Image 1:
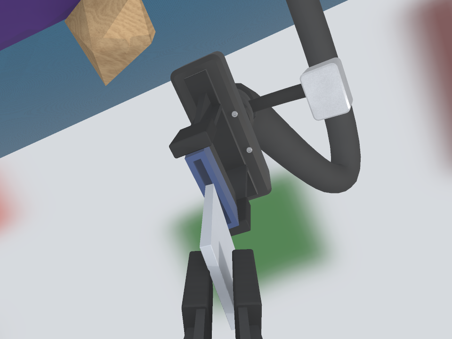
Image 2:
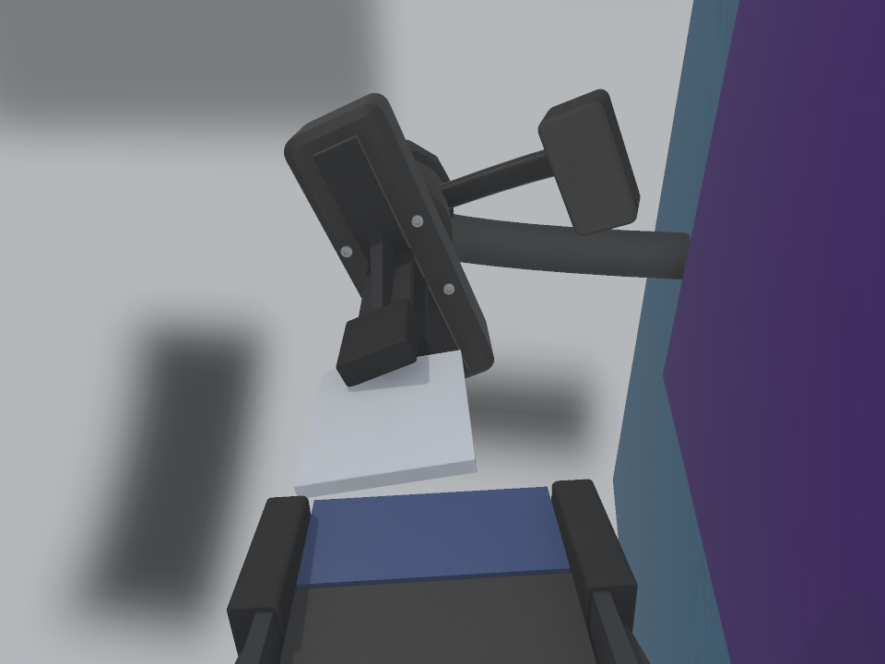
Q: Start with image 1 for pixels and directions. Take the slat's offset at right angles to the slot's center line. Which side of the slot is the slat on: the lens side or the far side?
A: the far side

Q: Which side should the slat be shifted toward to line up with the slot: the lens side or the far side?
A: the lens side

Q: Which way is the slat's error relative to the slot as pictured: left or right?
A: Right

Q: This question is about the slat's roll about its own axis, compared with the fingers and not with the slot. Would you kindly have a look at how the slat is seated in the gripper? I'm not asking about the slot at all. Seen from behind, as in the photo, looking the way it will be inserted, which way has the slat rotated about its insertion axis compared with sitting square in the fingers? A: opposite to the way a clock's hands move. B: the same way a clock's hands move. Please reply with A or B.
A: A

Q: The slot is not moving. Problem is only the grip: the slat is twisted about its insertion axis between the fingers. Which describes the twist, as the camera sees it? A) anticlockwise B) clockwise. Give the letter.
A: A

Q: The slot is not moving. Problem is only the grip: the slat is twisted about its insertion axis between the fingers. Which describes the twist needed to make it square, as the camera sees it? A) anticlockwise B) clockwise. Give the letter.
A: B

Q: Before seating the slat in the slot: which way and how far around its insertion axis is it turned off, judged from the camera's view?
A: clockwise 7°
